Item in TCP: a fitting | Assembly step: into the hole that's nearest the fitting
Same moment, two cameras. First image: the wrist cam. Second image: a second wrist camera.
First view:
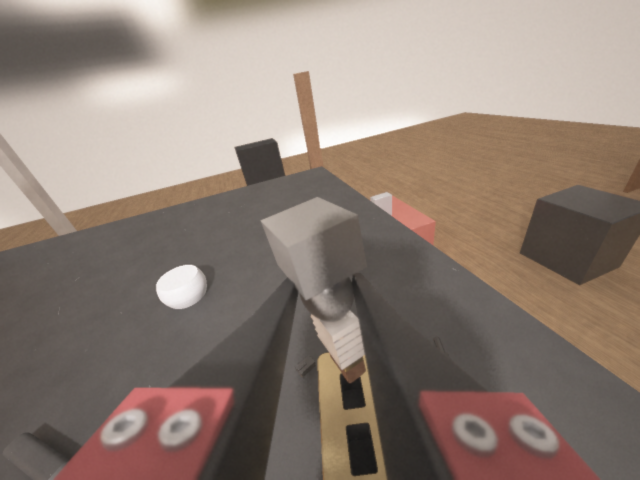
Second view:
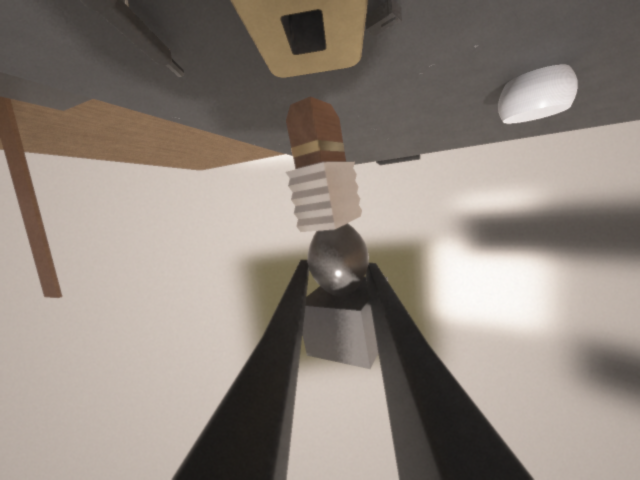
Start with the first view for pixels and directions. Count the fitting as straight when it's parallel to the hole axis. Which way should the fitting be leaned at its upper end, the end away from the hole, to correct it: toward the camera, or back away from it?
Toward the camera

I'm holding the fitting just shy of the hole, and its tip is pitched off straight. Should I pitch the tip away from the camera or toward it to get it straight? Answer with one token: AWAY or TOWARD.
AWAY

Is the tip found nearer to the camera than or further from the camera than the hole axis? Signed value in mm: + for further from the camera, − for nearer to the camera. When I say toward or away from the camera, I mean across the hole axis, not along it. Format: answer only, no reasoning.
-0.1

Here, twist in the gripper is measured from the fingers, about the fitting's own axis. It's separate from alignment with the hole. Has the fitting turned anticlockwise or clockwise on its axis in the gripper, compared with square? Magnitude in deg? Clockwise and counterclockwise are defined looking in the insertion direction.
Anticlockwise, 29.3 degrees

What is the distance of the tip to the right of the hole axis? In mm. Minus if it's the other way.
0.5

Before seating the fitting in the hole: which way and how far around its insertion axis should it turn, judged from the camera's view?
clockwise 25.7°

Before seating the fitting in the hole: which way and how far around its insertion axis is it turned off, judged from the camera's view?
counterclockwise 25.7°

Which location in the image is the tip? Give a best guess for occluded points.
(349,368)

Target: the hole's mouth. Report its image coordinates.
(351,389)

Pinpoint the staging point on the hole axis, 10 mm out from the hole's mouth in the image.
(350,382)

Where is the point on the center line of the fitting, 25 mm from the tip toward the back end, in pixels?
(341,344)

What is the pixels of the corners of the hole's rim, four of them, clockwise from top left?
(338,373), (359,370), (366,407), (343,410)

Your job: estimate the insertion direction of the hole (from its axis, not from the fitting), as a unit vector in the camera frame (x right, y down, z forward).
[0.16, 0.82, 0.55]

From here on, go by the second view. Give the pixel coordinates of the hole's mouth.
(305,35)

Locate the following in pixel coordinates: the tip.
(311,104)

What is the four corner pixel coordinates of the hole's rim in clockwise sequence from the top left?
(279,16), (322,8), (326,50), (292,55)

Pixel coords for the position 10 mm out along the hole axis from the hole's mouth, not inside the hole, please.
(308,61)

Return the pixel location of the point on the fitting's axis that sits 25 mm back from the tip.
(321,164)

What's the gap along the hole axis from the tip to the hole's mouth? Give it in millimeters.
27.1 mm

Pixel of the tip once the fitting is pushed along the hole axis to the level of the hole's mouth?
(304,35)

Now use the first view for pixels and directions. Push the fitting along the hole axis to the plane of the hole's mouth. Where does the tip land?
(352,389)

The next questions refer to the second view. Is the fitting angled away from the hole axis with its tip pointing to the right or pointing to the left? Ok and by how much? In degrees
Left, 4.5 degrees
